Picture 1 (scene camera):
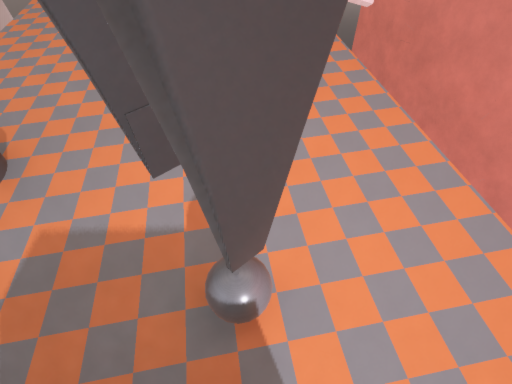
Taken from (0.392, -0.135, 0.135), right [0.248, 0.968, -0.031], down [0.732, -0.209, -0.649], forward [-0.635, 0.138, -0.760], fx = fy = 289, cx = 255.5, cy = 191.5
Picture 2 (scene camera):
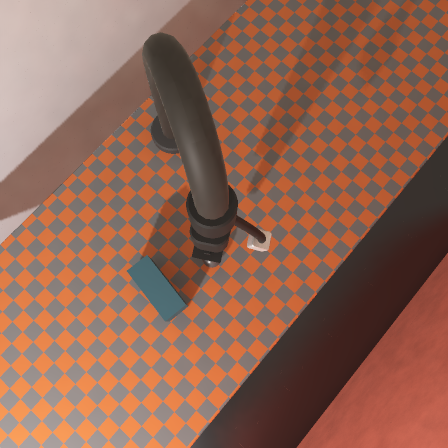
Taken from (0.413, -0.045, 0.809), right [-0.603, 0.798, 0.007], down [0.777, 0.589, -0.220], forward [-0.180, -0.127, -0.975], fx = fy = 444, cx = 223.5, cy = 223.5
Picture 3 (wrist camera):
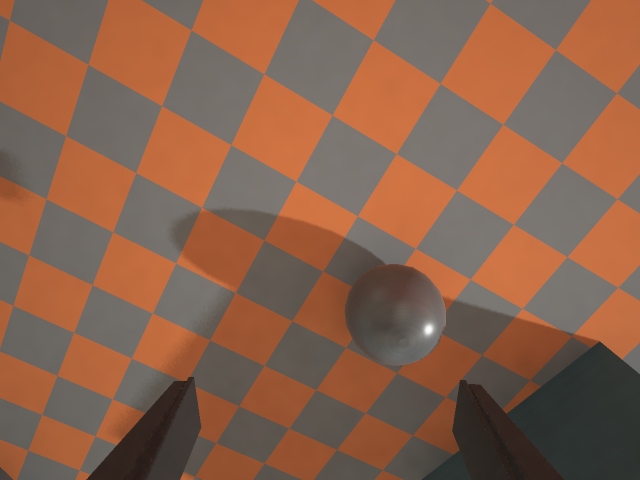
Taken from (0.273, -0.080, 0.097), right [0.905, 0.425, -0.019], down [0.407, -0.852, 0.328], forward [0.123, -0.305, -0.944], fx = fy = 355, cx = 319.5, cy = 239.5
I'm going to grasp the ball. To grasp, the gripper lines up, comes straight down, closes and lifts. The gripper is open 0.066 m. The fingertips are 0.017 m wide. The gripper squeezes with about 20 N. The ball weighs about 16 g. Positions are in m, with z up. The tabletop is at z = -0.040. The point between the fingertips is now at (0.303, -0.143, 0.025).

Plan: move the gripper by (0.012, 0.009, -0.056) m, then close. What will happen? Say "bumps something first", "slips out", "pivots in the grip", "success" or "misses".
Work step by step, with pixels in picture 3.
Open fingertips: (280, 292) and (444, 293)
Their height above the table: 0.009 m
Way in: clear.
The fingers overlap it by 0.028 m from their tips.
Width at the pads: 0.036 m
Once gripped, the pads press on it head-on.
Weight: about 16 g
Center of mass: (394, 313), 0.004 m horizontally from the middle of where it's gripped
The pads can hold that.
Answer: success
